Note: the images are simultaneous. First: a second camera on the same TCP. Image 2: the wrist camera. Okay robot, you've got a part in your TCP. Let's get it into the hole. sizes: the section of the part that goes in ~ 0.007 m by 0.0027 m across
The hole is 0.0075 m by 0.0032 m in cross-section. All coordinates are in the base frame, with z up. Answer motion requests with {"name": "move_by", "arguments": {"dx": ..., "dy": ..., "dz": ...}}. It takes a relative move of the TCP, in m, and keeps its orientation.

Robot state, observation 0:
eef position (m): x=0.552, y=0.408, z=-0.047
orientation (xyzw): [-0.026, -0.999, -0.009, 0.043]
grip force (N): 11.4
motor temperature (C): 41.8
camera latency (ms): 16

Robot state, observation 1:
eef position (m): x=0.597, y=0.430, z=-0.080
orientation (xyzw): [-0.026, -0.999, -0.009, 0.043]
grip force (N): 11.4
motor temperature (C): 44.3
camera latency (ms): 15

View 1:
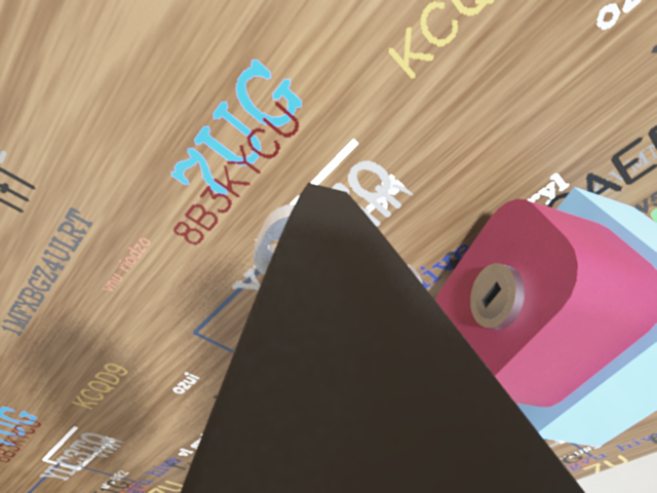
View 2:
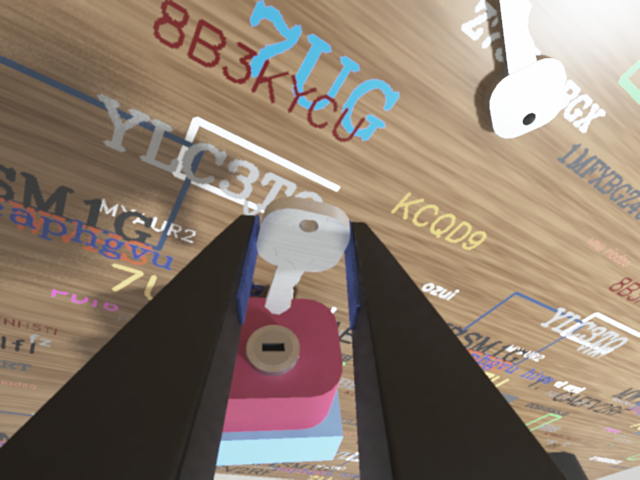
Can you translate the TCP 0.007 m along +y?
{"name": "move_by", "arguments": {"dx": 0.000, "dy": 0.007, "dz": 0.000}}

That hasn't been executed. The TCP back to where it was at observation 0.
{"name": "move_by", "arguments": {"dx": -0.045, "dy": -0.022, "dz": 0.033}}

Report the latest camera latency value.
15 ms
